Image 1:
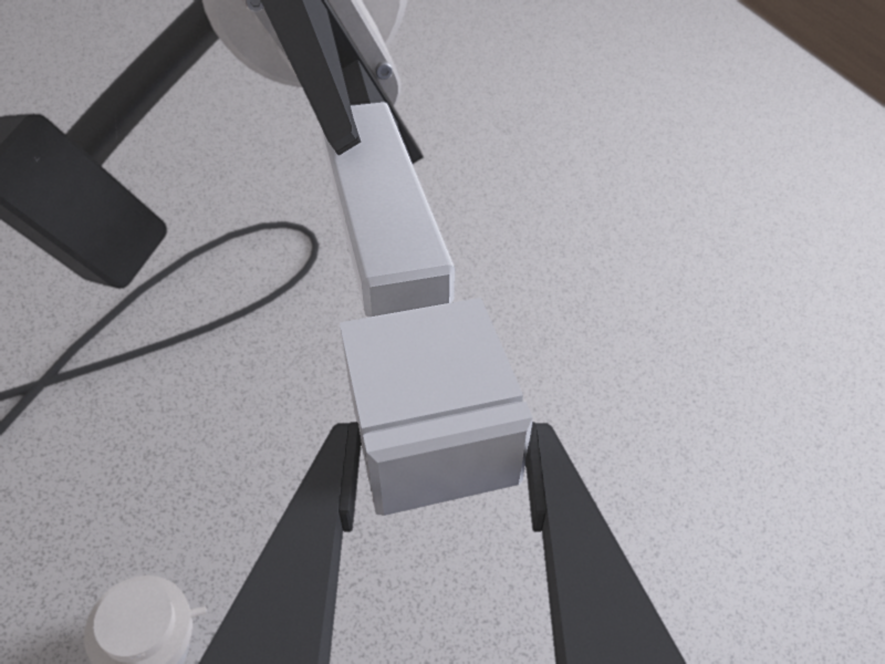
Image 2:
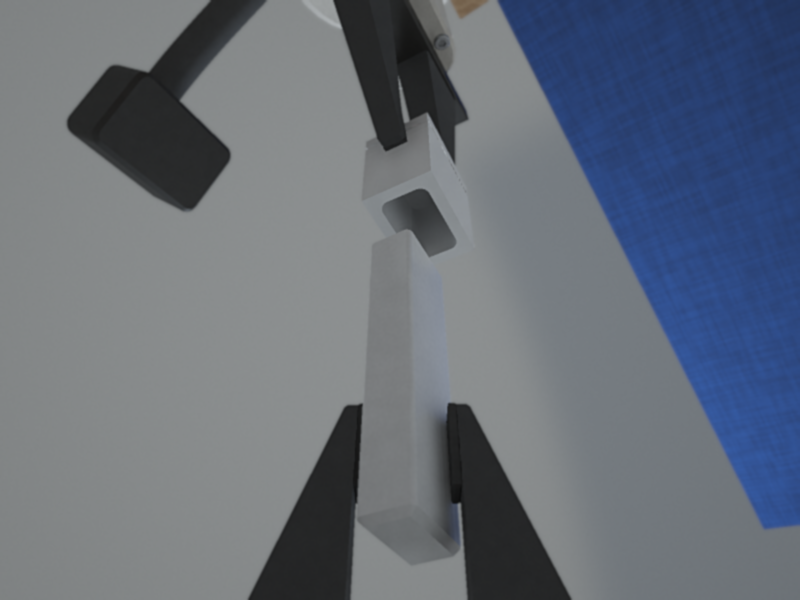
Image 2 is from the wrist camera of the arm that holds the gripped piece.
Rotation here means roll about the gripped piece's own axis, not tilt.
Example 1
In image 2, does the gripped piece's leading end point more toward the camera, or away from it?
away

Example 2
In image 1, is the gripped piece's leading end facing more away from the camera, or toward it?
toward

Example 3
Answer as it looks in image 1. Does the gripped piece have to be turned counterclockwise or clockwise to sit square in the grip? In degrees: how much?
counterclockwise, 27.2°
